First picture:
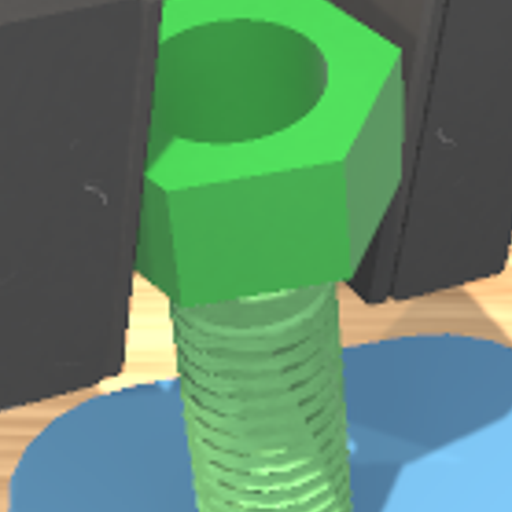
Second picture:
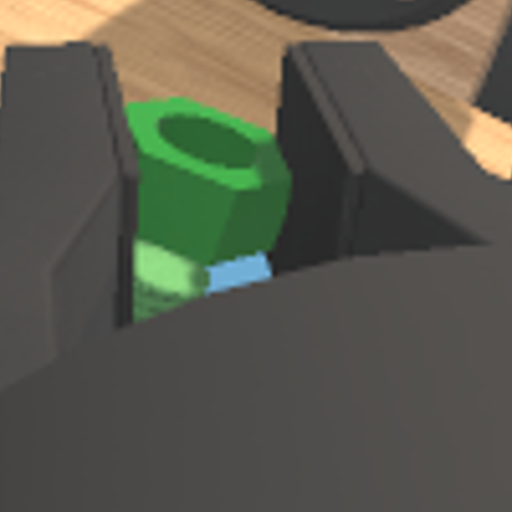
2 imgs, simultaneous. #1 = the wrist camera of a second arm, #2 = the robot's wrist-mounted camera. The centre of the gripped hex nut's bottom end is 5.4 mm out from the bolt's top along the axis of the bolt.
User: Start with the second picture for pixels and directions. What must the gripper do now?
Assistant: It's lined up and straight, so slide it straight on.
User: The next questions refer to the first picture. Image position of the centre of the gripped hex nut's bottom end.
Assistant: (243, 202)
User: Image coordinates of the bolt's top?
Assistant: (250, 273)
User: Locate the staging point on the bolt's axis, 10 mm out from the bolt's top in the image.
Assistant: (235, 137)
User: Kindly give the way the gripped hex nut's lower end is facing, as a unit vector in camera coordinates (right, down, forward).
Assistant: [0.10, 0.61, 0.79]
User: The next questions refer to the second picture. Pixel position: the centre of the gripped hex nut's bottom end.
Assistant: (182, 216)
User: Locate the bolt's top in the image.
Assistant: (165, 263)
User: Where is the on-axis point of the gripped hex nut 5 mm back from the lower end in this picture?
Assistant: (197, 172)
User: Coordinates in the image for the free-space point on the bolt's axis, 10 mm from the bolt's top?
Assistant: (196, 176)
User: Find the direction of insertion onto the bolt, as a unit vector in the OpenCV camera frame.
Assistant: [-0.24, 0.83, 0.51]
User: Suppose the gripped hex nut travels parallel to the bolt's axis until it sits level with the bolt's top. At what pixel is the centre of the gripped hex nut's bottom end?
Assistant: (165, 262)
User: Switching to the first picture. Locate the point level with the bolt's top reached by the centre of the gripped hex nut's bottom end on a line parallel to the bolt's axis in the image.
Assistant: (250, 274)
